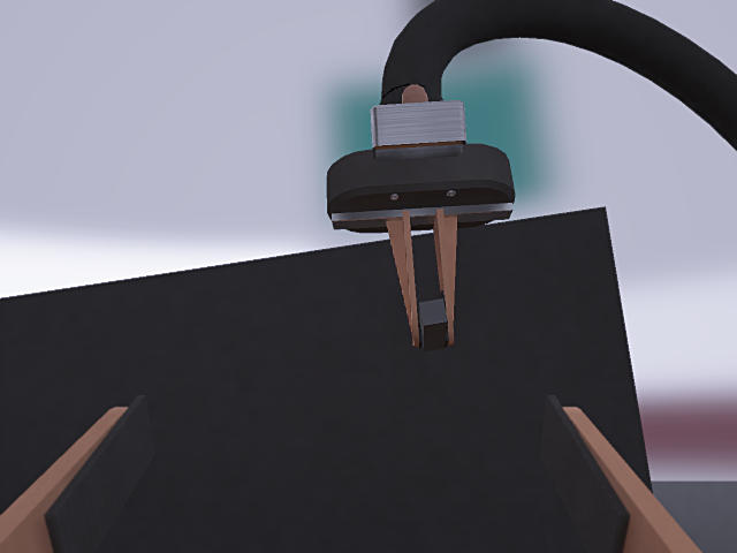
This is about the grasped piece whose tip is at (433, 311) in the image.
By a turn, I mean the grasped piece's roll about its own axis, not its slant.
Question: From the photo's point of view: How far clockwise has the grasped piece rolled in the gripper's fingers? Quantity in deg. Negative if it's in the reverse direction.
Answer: -6
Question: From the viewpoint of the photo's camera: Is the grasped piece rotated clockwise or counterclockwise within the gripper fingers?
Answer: counterclockwise
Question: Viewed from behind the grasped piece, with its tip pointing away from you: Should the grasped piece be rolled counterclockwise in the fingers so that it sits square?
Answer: yes
